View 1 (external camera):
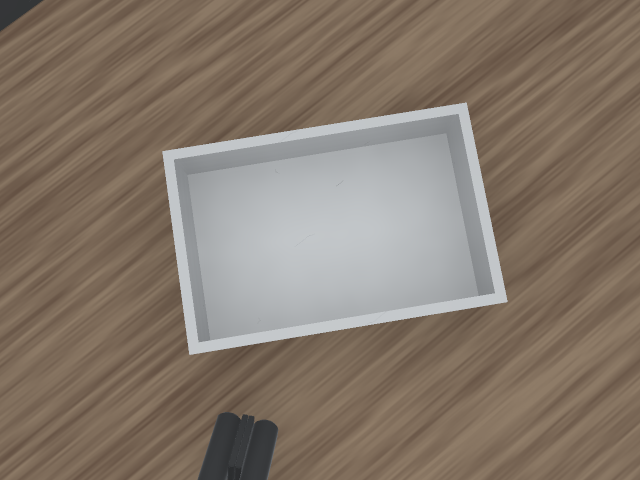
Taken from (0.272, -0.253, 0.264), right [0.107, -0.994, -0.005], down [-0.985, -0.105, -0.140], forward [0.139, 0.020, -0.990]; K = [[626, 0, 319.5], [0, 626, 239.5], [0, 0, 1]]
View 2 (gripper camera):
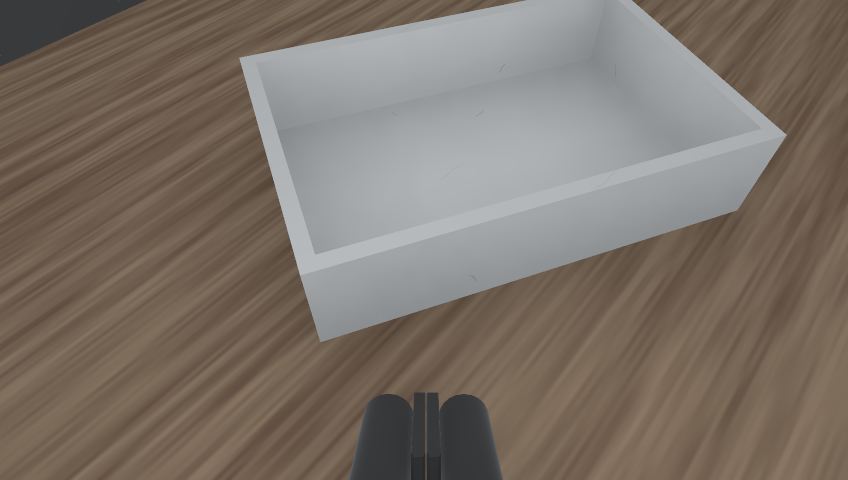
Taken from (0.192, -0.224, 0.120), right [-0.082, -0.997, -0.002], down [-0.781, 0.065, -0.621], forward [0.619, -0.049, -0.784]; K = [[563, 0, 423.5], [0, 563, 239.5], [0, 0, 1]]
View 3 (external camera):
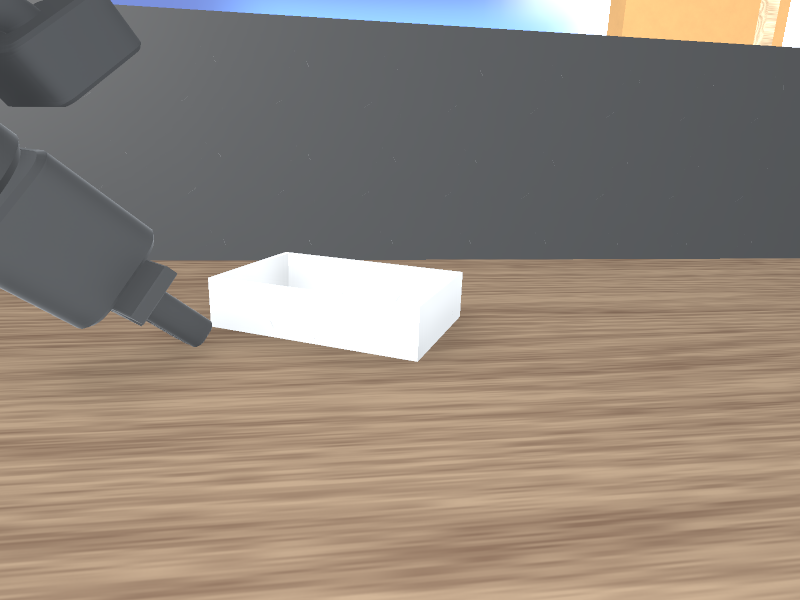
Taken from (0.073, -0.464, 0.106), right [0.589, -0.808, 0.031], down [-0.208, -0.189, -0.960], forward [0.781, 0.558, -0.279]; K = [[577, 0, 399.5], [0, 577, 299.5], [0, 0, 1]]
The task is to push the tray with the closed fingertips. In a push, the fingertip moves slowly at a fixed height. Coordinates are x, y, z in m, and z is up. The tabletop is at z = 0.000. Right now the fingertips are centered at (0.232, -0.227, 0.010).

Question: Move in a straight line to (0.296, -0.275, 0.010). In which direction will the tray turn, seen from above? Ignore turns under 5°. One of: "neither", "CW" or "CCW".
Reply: CCW

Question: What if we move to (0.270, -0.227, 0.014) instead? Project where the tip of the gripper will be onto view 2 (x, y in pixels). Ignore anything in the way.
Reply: (412, 259)

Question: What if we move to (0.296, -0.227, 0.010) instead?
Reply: (405, 189)
